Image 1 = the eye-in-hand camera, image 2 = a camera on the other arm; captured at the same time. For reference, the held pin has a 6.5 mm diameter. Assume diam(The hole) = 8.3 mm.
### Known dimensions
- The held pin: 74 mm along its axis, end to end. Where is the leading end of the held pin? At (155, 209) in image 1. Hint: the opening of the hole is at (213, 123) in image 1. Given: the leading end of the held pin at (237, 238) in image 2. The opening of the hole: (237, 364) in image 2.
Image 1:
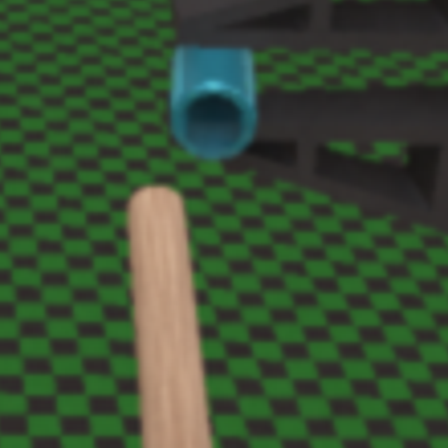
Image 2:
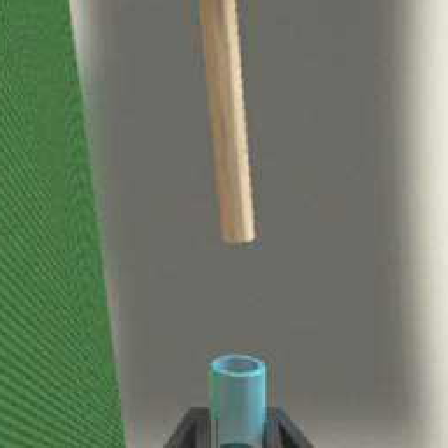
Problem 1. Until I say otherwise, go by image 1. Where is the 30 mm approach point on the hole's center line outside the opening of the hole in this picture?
(214, 240)
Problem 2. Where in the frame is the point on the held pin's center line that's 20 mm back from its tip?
(165, 318)
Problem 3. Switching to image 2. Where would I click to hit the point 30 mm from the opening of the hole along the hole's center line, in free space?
(238, 215)
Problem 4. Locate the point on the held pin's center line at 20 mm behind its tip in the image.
(229, 139)
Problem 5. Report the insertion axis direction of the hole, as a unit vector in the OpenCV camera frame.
[0.00, 0.98, 0.19]
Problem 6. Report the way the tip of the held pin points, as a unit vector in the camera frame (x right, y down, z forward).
[0.10, 0.96, 0.28]
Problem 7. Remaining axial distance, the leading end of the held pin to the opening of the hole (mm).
24.2 mm
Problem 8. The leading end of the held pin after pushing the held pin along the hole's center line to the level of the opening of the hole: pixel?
(236, 352)
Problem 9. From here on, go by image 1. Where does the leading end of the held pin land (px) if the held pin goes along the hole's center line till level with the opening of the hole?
(161, 118)
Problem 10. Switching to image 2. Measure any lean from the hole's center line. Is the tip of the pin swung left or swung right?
It's swung right.
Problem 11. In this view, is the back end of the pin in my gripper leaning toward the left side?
Yes
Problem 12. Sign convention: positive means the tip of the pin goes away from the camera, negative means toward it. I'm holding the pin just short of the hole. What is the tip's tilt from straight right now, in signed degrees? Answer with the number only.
5
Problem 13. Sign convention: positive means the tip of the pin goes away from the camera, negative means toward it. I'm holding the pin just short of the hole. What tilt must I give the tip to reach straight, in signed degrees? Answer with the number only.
-5
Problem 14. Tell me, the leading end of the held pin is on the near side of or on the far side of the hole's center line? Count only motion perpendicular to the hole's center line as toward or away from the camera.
far side
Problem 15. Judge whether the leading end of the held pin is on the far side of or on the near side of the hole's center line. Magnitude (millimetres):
far side, 6.7 mm
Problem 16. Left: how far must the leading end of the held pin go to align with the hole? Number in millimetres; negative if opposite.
-0.1
